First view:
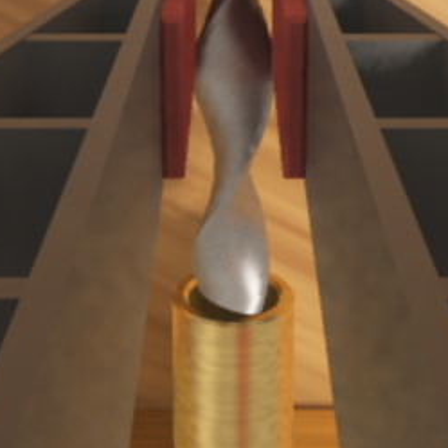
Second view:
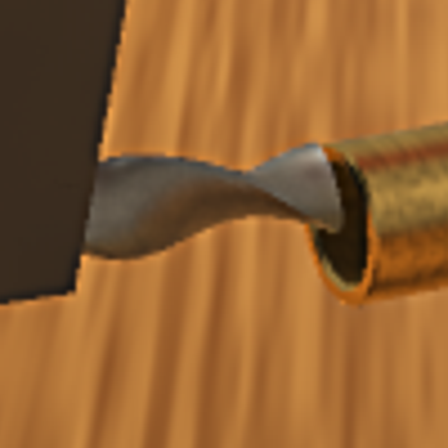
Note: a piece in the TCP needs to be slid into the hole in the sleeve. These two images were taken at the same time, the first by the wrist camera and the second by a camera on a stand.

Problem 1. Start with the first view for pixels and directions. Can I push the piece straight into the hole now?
No. Swing the piece's back end 4° farther from the camera, pivoting on its leading end. Shift the piece 0.0044 m farther from the camera. Then guide it straight in.
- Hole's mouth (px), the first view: (233, 292)
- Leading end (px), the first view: (229, 297)
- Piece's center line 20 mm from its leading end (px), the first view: (232, 149)
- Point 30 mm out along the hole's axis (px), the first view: (233, 67)
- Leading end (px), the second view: (325, 186)
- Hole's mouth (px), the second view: (337, 225)
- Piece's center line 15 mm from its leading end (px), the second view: (181, 201)
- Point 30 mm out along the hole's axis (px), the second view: (47, 279)
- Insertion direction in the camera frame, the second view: [0.87, -0.07, 0.48]
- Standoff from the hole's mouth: 0.0017 m
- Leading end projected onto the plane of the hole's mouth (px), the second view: (341, 183)
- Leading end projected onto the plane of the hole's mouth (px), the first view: (229, 309)

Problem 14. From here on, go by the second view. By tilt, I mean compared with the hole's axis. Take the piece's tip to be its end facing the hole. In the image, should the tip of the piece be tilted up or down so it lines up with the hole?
up

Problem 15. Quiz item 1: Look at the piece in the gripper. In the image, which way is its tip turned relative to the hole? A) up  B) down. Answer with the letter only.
B
